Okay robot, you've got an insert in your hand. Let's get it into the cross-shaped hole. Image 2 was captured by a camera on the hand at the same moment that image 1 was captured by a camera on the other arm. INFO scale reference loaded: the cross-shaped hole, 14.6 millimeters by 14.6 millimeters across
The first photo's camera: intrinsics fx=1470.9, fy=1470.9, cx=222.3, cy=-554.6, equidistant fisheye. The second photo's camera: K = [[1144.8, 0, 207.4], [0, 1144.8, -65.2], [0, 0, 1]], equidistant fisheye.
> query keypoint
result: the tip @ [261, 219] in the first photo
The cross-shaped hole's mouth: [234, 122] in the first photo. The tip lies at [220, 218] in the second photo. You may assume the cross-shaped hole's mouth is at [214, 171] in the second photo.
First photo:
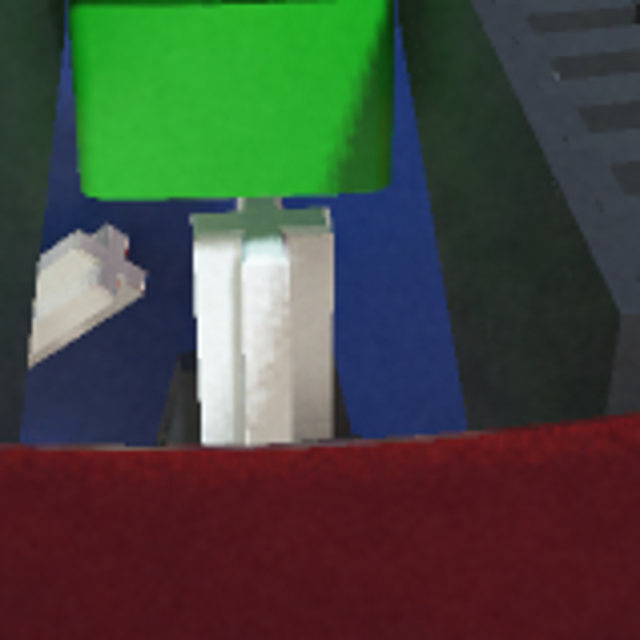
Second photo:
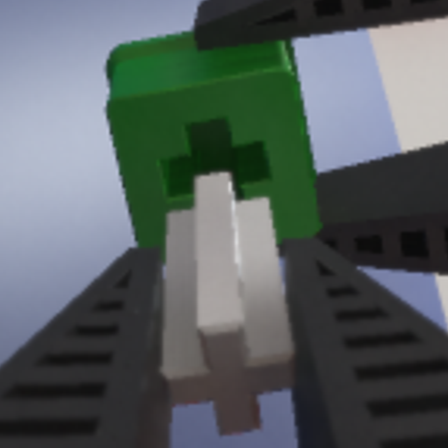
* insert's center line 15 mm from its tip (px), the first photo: [264, 336]
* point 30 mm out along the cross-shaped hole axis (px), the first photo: [241, 362]
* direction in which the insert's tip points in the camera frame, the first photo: [-0.03, -1.00, -0.08]
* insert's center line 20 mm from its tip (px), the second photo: [224, 286]
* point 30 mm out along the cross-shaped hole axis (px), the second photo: [220, 264]
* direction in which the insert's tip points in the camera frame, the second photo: [-0.01, -0.16, 0.99]
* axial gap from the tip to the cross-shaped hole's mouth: 11.4 mm
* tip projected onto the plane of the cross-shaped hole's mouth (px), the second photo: [218, 186]
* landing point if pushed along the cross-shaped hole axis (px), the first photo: [259, 121]

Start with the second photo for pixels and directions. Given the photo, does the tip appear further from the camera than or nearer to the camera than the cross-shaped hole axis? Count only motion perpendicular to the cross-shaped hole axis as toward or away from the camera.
further

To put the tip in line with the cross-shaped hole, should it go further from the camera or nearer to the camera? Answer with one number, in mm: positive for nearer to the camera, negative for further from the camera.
+2.3

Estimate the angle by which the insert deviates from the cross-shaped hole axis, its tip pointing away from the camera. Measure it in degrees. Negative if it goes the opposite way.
0
